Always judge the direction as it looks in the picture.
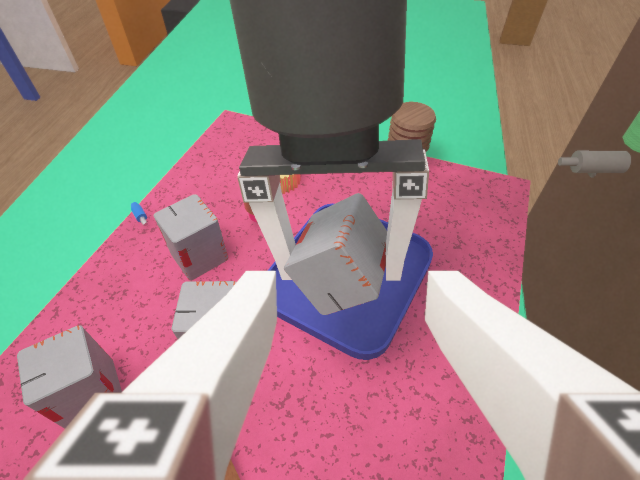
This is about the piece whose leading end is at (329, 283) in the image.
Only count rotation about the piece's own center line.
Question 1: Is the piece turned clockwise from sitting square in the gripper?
no
